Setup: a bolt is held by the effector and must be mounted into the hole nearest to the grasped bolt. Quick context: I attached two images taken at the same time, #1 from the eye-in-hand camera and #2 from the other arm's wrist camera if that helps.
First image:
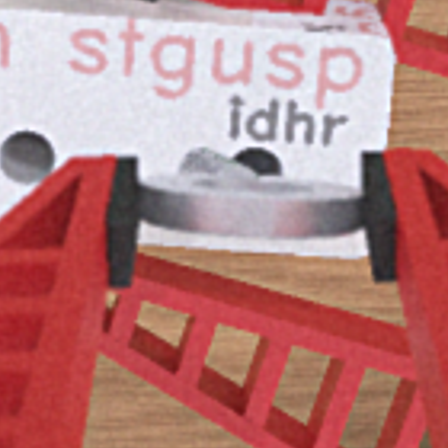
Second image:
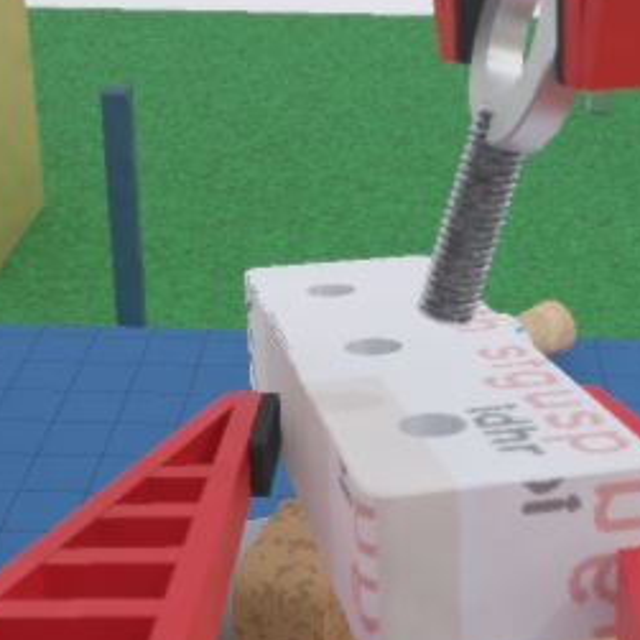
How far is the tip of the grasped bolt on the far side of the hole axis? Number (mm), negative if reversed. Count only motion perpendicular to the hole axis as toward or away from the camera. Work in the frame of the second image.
+6.8

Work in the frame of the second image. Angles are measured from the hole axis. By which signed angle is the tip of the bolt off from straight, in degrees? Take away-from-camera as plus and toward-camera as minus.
+5°

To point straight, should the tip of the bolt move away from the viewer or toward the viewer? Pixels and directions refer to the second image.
toward

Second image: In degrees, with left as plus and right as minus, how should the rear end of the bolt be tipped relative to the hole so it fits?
+17°

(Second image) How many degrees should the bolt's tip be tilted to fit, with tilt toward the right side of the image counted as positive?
17°
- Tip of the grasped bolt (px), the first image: (202, 173)
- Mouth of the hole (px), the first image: (255, 174)
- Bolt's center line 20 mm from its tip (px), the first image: (234, 193)
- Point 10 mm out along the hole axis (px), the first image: (255, 205)
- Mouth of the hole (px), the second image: (432, 425)
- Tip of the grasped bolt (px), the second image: (444, 315)
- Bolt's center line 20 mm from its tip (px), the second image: (502, 125)
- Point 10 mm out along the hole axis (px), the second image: (430, 325)
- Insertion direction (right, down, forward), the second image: [0.02, 0.97, 0.24]
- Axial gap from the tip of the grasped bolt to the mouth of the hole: 9.0 mm
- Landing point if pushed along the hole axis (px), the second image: (445, 401)
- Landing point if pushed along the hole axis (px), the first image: (204, 146)

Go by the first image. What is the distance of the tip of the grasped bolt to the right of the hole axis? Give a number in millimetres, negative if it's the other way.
-6.0
